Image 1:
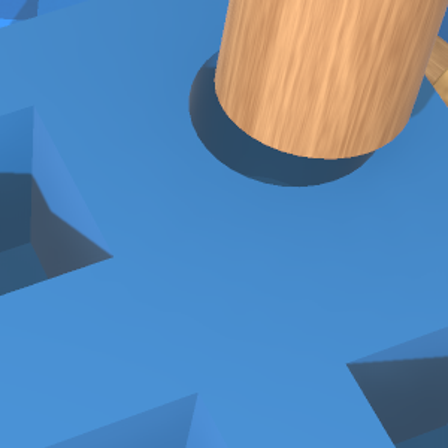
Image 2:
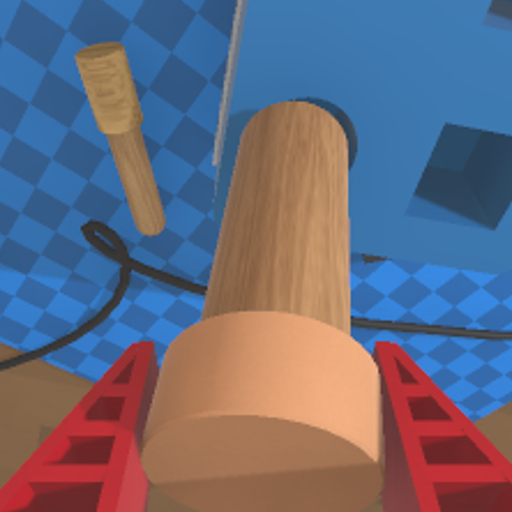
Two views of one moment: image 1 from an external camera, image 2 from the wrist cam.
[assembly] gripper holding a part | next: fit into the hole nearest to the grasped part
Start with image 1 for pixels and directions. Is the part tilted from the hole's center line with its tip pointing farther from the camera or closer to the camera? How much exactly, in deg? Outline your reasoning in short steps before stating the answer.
If it were straight, the part would be seen about 41° from end-on
It's seen about 49° from end-on
Its back end leans 49 - 41 = 8° farther from the camera, so its tip points closer to the camera
=> 8 degrees closer
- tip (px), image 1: (313, 88)
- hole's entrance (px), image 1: (287, 107)
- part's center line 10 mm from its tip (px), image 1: (327, 35)
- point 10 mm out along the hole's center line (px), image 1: (298, 62)
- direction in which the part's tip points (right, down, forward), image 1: [-0.01, 0.61, 0.79]
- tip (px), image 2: (293, 152)
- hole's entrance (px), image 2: (304, 150)
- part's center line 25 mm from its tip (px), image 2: (287, 210)
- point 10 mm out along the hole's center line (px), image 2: (306, 168)
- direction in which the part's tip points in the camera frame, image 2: [0.10, -0.74, 0.66]
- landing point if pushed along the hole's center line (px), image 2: (292, 146)
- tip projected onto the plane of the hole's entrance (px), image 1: (309, 103)
